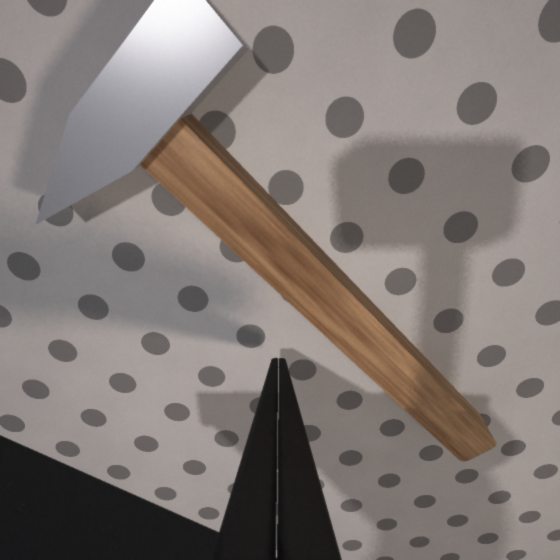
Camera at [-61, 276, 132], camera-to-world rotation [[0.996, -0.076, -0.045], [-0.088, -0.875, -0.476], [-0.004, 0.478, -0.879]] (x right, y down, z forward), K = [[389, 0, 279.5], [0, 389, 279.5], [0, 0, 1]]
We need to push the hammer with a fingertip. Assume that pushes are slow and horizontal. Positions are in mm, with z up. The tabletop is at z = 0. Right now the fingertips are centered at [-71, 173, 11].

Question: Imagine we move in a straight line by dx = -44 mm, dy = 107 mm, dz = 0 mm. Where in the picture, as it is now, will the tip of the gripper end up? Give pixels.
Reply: [84, 72]

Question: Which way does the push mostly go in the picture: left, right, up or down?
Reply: up

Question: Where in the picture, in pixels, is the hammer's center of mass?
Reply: [178, 141]

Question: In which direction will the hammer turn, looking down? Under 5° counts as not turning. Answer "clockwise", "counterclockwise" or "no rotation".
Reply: clockwise

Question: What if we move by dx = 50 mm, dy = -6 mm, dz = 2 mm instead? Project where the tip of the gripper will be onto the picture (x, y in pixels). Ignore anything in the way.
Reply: [405, 370]

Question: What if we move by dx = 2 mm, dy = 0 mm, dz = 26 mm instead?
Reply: [283, 412]
